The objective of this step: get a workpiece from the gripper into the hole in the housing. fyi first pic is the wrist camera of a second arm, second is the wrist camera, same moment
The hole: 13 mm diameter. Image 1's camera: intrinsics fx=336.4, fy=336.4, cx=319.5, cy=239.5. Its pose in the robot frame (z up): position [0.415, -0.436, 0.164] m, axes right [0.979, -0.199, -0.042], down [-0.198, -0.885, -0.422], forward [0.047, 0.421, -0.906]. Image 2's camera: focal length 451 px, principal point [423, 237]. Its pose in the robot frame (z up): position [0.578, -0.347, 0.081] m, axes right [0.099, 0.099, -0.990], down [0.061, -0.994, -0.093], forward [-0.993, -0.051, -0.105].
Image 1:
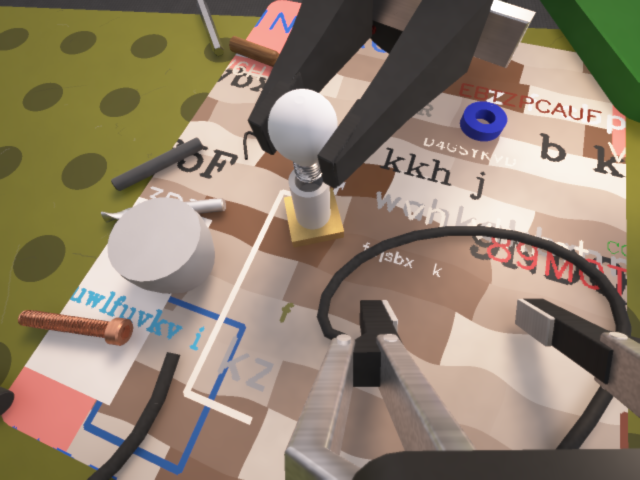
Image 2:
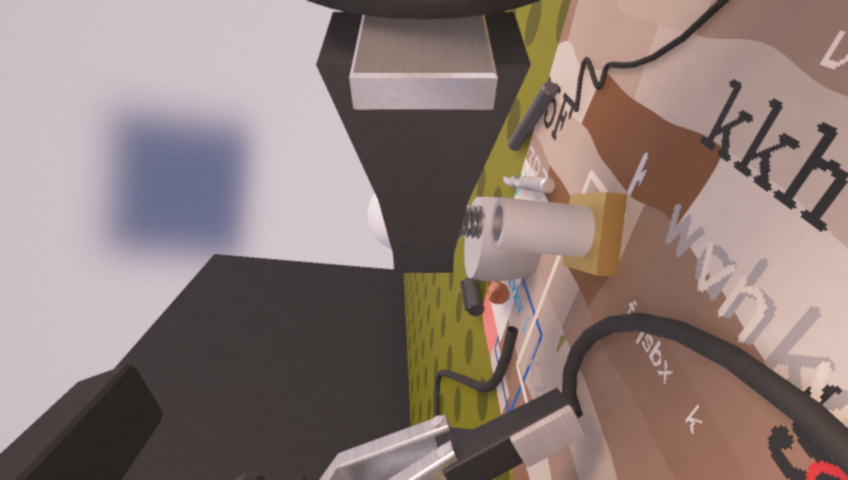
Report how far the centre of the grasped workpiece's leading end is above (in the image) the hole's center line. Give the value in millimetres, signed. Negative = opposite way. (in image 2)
-0.3
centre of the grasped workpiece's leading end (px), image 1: [308, 172]
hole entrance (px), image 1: [308, 179]
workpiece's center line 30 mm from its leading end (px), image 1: [302, 120]
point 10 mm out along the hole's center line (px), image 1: [307, 166]
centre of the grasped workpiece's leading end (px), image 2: [480, 222]
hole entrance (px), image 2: [497, 223]
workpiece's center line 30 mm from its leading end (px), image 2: [395, 213]
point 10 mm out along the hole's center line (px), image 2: [469, 220]
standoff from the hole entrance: 6.1 mm
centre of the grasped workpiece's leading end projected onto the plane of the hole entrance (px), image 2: [497, 224]
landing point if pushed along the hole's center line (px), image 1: [309, 180]

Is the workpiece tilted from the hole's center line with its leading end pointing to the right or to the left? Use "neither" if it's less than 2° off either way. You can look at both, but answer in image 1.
neither
